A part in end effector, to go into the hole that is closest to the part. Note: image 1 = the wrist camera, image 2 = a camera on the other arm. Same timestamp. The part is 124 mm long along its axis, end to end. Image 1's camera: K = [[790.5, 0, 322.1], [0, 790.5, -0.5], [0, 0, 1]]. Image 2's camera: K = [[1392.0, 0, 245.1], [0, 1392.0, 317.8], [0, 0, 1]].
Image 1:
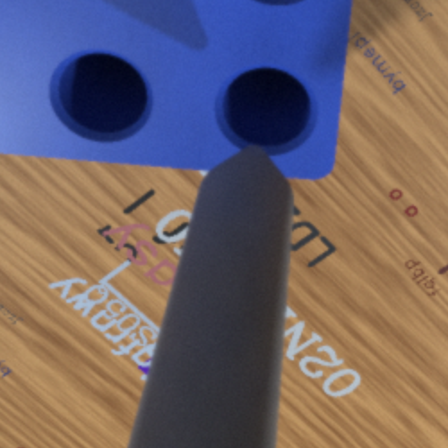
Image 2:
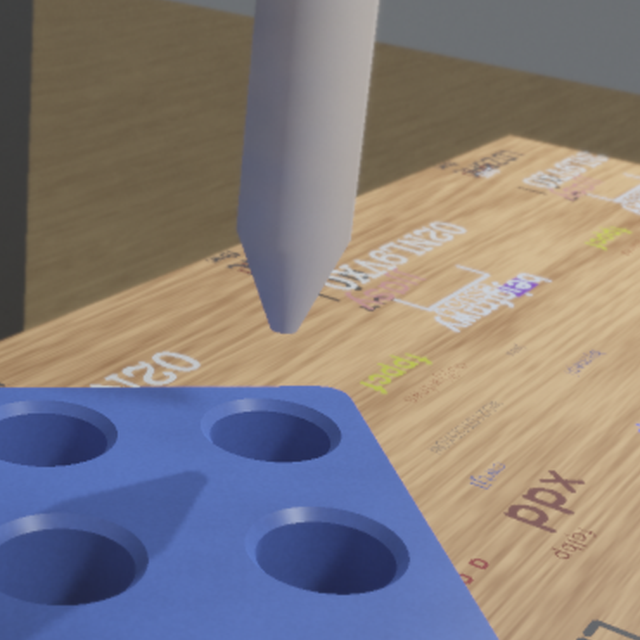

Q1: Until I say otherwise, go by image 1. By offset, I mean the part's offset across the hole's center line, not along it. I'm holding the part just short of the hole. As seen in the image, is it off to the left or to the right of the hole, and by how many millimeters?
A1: To the left, 1.1 mm

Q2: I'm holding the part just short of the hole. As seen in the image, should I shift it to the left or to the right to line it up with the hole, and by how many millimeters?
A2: To the right, 1.1 mm

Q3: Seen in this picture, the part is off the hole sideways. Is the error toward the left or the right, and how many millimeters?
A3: Toward the left, 1.1 mm
